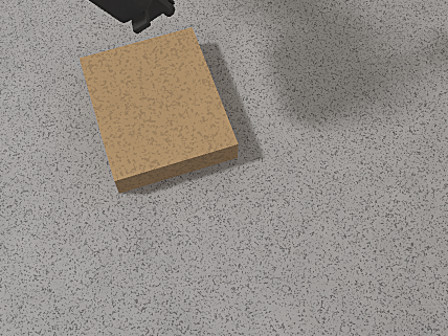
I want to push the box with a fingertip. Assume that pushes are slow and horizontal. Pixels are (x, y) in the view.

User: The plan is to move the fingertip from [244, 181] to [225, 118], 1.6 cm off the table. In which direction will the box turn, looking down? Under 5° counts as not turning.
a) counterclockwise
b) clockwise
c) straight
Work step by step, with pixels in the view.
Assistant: In the view, it goes mostly up.
The center of mass is at [157, 107].
The push's line passes right of the center of mass.
Pushing up, right of the center of mass, turns it counterclockwise.
Answer: a
